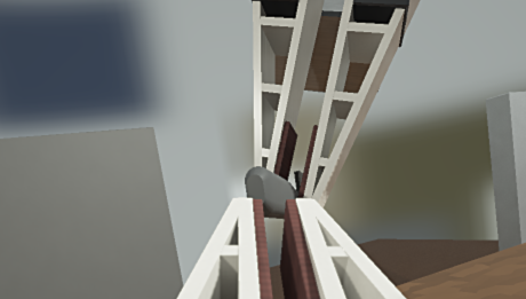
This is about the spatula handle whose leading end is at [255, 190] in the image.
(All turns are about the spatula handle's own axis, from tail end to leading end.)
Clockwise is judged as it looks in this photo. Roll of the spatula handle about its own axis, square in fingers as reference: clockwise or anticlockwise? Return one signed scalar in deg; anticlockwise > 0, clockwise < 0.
20

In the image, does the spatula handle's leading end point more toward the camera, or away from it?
Toward

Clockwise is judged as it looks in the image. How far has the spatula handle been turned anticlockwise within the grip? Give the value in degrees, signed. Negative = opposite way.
20

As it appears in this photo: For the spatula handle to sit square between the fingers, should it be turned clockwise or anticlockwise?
Clockwise
